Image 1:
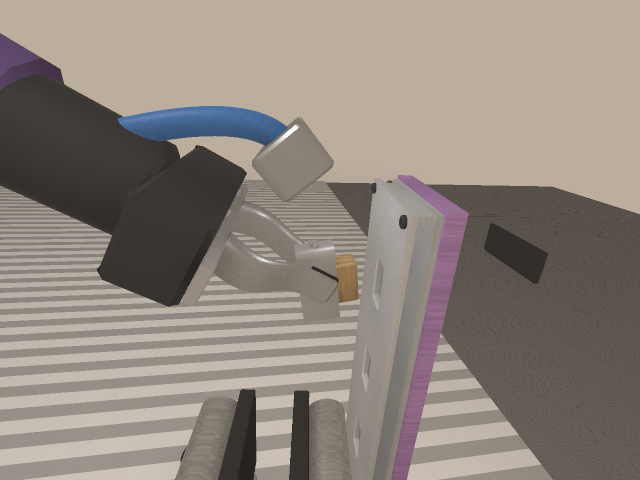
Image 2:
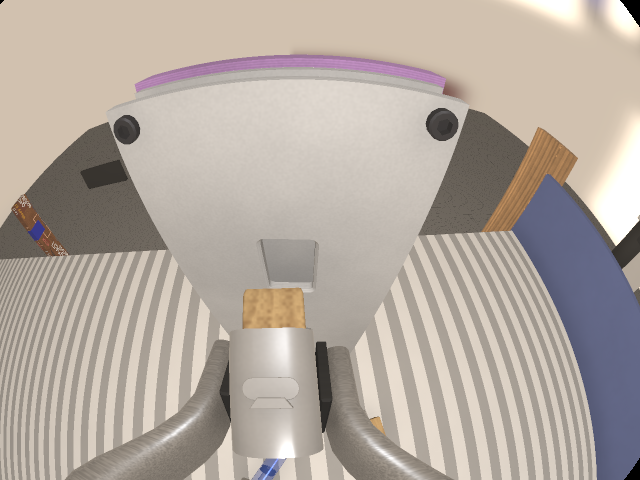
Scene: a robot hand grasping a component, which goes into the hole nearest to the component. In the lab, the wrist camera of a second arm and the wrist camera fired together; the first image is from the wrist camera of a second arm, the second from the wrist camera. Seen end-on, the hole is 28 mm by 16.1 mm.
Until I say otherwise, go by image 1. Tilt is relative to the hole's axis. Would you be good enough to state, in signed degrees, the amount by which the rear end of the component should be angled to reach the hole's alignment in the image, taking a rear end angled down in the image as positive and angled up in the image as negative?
-10°
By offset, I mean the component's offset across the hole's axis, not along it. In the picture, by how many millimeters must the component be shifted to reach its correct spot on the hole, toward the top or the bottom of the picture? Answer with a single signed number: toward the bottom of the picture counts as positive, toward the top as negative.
+3.9 mm
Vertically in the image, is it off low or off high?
High
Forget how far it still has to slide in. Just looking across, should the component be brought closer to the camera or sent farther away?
closer
